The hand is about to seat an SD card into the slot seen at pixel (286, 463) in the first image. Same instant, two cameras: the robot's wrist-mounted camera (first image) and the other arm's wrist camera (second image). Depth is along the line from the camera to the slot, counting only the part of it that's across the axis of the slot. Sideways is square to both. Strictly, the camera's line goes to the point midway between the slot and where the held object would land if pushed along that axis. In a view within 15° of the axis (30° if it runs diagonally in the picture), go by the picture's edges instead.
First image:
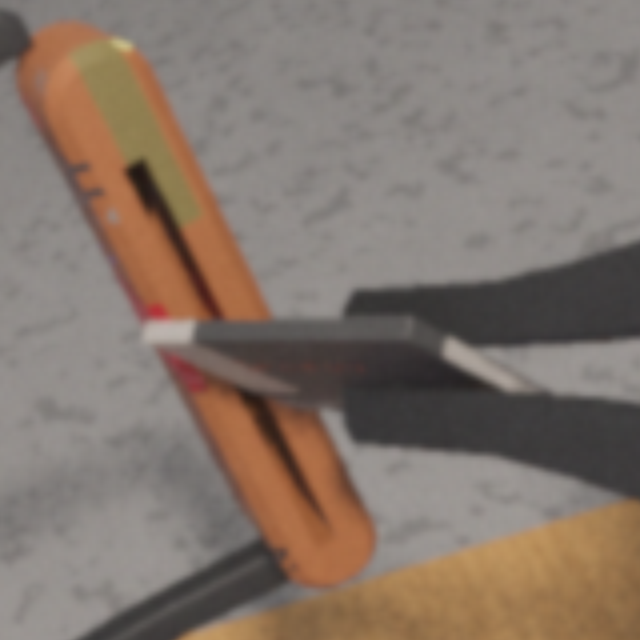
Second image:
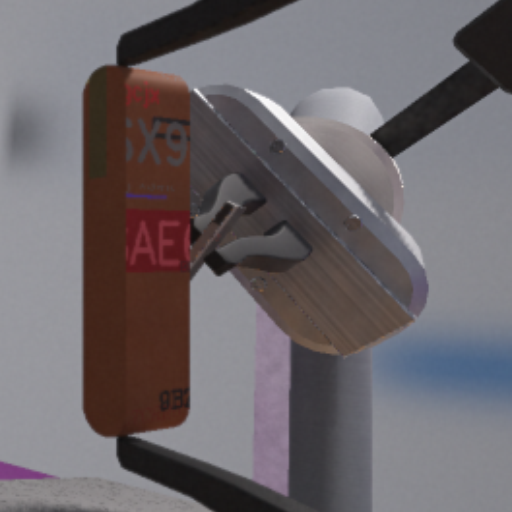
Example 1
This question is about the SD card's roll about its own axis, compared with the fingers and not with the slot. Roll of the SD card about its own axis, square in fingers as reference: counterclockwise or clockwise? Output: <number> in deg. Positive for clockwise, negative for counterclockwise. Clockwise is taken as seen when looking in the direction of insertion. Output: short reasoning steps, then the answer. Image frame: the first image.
Across its leading end, its midline runs from (220, 376) to (224, 358)
Square in the fingers, that would run from (222, 377) to (222, 357)
So it's rolled about 17° clockwise
=> 17
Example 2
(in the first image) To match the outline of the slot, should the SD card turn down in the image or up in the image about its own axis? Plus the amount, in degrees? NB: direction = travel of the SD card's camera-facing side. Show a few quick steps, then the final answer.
Across its leading end, its midline runs from (220, 376) to (224, 358)
Matched to the slot, that would run from (217, 373) to (228, 361)
So it's rolled about 35° down in the image
=> 35° up
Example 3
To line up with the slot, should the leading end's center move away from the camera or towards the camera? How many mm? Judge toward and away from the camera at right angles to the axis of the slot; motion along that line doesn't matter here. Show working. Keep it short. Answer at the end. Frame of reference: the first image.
The first image: leading end at (222, 367), slot at (286, 463)
The second image: leading end at (194, 251), slot at (172, 332)
Let g be the gap along the axis, d the offset away from the first image's camera, and s the offset to the right in the first image
s ≈ 1.8 mm
In the first image it looks -12.0 mm out along the axis: 0.55 g + 0.83 d - 0.01 s = -12.0
In the second image it looks 6.4 mm out along the axis: 0.66 g - 0.29 d - 0.69 s = 6.4
Solving: g = 4.1 mm, d = -17.1 mm
=> 17.1 mm away
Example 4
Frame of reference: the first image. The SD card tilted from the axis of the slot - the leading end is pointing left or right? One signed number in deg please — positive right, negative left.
-32
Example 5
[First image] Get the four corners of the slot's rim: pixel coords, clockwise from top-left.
(232, 385), (253, 373), (337, 538), (316, 549)
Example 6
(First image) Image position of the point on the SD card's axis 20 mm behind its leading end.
(378, 369)
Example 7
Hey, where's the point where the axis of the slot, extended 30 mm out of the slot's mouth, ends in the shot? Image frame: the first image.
(406, 602)
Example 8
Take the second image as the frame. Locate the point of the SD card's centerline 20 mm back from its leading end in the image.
(206, 248)
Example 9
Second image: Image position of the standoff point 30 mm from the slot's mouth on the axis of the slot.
(266, 325)
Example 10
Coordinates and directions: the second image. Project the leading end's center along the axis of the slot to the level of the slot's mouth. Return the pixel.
(180, 251)
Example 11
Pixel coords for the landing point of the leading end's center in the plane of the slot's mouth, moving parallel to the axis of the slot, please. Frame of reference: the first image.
(210, 353)
